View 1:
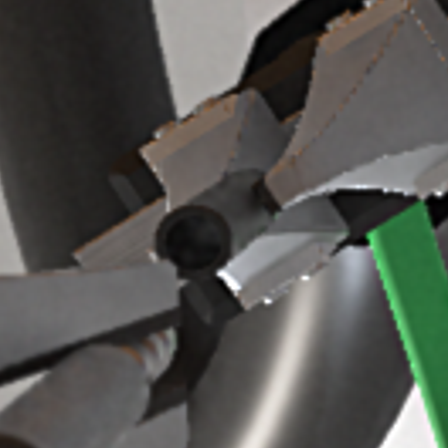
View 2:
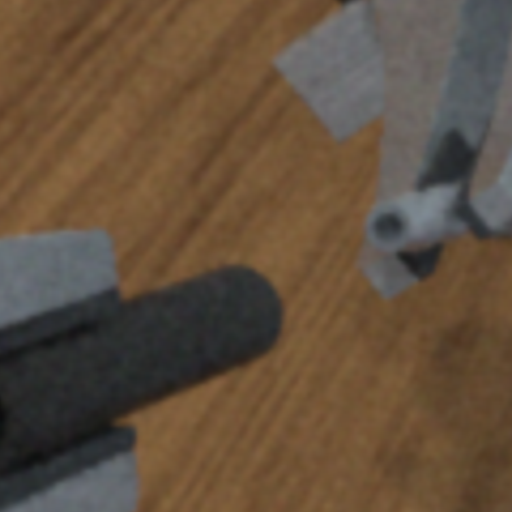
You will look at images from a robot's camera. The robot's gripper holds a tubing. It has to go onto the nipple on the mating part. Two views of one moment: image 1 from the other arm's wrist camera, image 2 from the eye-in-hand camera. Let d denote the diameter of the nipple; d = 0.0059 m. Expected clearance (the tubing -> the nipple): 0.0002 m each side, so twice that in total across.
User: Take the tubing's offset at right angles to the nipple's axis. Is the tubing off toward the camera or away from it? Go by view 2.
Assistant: away
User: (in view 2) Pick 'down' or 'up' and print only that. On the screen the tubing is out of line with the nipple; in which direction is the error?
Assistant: down
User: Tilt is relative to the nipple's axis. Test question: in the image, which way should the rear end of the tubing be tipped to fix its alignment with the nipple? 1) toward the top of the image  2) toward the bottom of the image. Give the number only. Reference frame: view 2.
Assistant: 1
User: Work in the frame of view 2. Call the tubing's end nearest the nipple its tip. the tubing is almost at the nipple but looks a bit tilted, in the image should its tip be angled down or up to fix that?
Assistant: its tip should be angled down.
